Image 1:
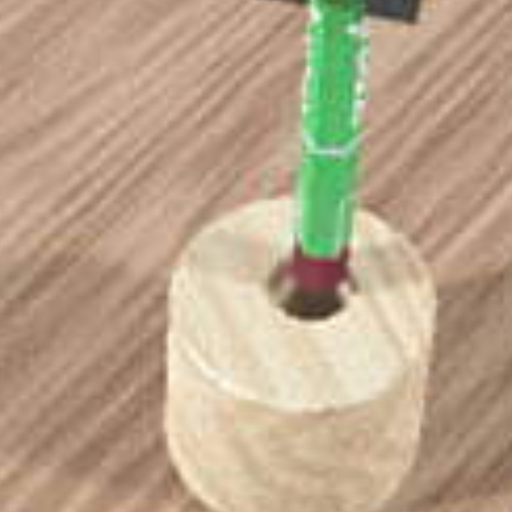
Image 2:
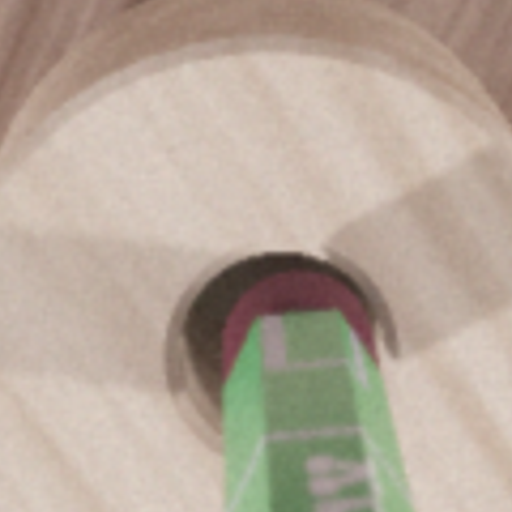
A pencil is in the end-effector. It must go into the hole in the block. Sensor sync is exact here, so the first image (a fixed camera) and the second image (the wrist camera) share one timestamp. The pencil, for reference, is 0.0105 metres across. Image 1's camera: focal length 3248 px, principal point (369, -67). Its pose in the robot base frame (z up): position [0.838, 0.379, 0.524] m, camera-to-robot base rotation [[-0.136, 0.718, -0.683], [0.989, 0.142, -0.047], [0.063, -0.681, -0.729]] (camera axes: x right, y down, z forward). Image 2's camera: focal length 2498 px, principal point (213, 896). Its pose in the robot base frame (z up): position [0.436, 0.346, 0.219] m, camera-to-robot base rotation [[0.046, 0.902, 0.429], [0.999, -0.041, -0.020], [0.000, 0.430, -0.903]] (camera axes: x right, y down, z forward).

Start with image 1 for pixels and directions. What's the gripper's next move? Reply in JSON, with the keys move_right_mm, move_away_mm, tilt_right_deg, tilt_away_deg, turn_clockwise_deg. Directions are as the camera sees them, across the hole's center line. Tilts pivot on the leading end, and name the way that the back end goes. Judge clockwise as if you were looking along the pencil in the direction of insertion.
{"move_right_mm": -1.3, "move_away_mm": -1.4, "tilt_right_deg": 0, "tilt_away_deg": 0, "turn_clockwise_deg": 0}
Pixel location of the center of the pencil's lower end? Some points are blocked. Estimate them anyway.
(319, 273)
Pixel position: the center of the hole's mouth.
(311, 286)
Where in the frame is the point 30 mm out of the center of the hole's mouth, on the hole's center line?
(319, 185)
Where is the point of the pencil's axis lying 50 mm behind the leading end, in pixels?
(334, 99)
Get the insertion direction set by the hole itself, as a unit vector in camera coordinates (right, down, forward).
[-0.06, 0.68, 0.73]
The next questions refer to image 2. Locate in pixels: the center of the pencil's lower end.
(297, 343)
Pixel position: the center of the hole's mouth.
(281, 357)
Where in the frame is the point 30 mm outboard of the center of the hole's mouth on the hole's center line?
(293, 475)
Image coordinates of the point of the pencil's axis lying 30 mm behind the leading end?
(312, 459)
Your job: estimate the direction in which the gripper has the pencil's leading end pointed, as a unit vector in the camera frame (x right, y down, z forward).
[0.00, -0.43, 0.90]
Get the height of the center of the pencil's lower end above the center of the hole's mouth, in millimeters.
2.4 mm
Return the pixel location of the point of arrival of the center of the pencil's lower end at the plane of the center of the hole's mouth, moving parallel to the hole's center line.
(296, 335)
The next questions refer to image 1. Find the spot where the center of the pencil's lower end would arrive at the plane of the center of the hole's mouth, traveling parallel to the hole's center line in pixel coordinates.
(318, 281)
